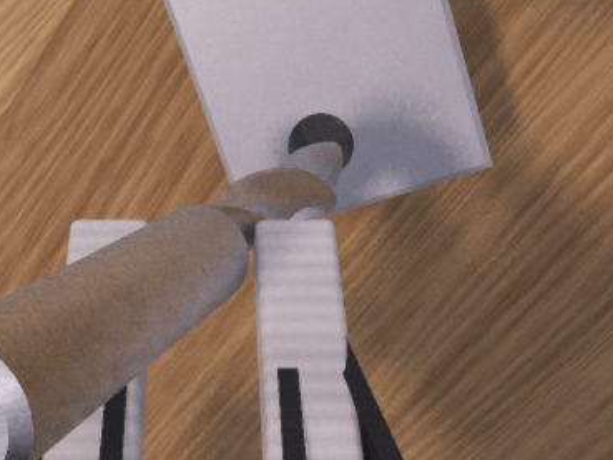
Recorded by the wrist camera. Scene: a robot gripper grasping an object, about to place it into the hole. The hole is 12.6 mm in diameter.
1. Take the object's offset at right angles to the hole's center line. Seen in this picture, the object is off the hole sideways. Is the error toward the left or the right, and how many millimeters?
Toward the right, 1 mm
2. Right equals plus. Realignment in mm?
-1 mm
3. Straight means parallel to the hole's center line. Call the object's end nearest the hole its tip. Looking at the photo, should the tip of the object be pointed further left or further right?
It should be pointed further left.
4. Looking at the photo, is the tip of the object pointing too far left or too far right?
It's pointing too far right.
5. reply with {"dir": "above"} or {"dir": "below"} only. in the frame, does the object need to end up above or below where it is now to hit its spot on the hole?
{"dir": "above"}
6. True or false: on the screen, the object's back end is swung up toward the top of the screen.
True
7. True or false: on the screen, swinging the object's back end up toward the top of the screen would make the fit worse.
True
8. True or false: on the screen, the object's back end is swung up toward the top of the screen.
True
